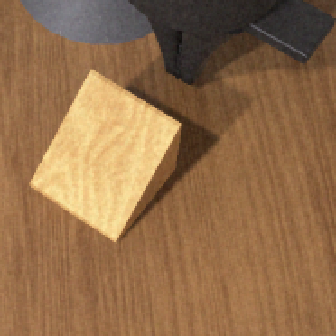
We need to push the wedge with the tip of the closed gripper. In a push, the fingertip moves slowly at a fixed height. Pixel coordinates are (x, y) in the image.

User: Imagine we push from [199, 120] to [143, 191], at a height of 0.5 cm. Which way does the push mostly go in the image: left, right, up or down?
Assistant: down

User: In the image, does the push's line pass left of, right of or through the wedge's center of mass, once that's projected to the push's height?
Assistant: Right of it

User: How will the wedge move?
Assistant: It slides, and turns clockwise by about 45° (seen from above).
